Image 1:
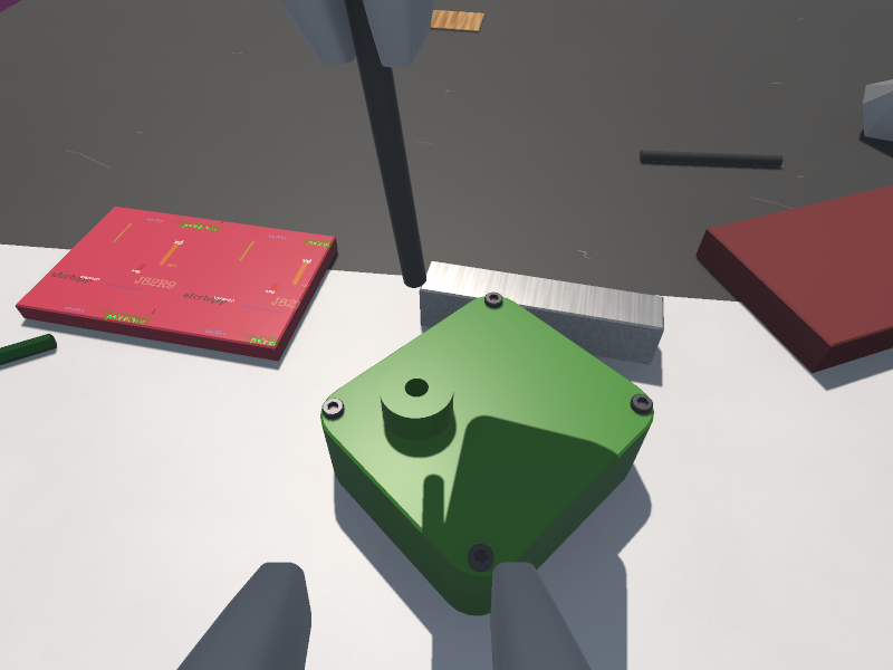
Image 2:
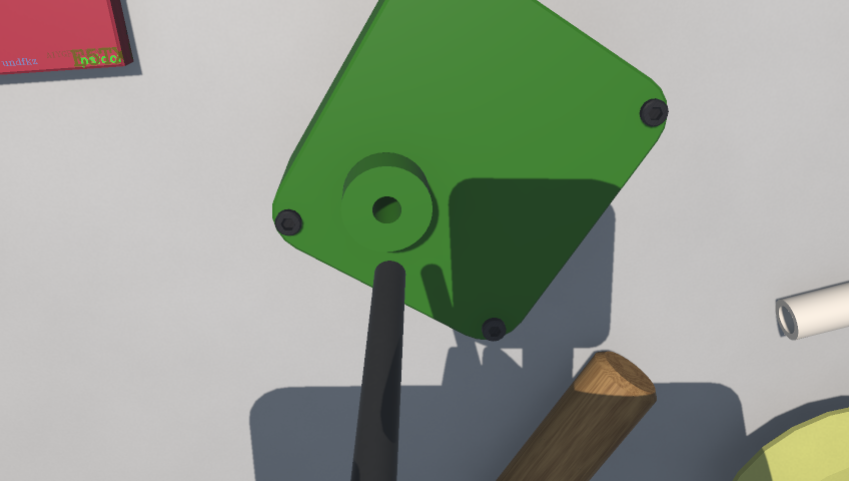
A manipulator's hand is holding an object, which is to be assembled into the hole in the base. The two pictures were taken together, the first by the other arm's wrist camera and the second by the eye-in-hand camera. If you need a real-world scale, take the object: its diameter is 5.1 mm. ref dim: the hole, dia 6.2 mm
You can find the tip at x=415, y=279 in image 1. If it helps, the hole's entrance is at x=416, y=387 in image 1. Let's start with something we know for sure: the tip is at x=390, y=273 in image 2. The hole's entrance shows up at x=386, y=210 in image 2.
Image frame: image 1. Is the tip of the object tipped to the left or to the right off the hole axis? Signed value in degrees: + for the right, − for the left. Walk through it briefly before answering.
Tip at x=415, y=279
50 mm back along its center line: x=372, y=50
If it were straight, that would be at x=404, y=35
The difference has a component of 32.6 px to the left
At about 6.61 px/mm, that's 32.6 / 6.61 = 4.9 mm
Its back end leans asin(4.9 / 50) = 6° that way, so its tip points to the right
Answer: +6
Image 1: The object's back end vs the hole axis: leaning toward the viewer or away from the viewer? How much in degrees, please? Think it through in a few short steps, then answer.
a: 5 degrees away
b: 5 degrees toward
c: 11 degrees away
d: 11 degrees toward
If it were straight, the object would be seen about 49° from end-on
It's seen about 44° from end-on
Its back end leans 49 - 44 = 5° toward the viewer, so its tip points away from the viewer
Answer: b
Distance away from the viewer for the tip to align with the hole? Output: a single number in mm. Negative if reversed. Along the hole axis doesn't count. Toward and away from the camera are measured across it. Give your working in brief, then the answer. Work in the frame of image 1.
Image 1: tip at x=415, y=279, hole at x=416, y=387
Image 2: tip at x=390, y=273, hole at x=386, y=210
Let g be the gap along the axis, d the offset away from image 1's camera, and s the offset to the right in image 1
s ≈ 0.8 mm
In image 1 it looks 23.4 mm out along the axis: 0.62 g + 0.79 d = 23.4
In image 2 it looks 10.3 mm out along the axis: 0.36 g - 0.89 d - 0.29 s = 10.3
Solving: g = 34.9 mm, d = 2.3 mm
Answer: -2.3
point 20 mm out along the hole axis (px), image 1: x=414, y=334
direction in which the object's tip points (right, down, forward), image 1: [0.08, 0.60, 0.80]
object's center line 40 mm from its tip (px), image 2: x=374, y=469
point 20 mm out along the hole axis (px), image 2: x=388, y=249
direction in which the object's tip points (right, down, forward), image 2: [0.00, -0.50, 0.87]
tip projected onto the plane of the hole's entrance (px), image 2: x=386, y=199
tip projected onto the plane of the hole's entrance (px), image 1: x=419, y=380
